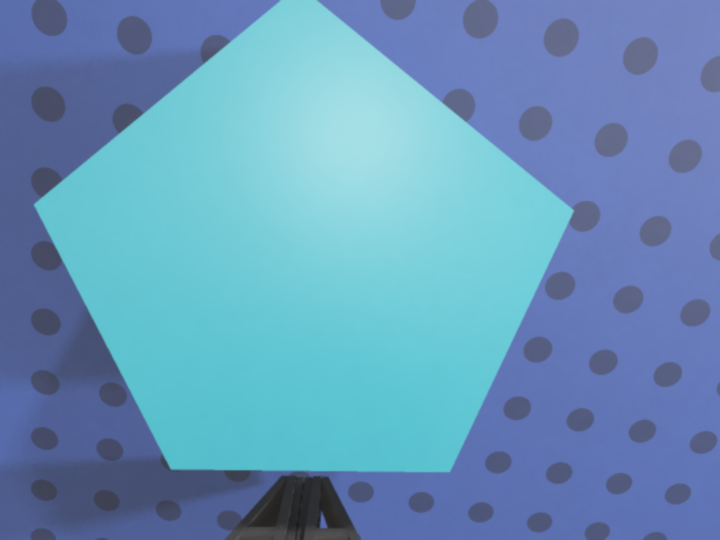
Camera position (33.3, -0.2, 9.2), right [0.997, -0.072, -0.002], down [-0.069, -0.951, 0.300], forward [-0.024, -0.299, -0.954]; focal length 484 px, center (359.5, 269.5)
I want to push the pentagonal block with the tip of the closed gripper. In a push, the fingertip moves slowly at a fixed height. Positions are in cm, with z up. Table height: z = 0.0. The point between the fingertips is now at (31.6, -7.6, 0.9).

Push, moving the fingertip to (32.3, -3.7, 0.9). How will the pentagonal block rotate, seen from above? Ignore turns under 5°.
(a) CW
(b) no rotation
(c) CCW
b

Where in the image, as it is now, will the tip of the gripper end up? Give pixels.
(318, 317)

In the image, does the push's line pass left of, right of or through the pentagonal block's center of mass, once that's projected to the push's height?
Through it

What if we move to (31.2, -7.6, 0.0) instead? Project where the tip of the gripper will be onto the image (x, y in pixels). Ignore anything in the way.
(291, 463)
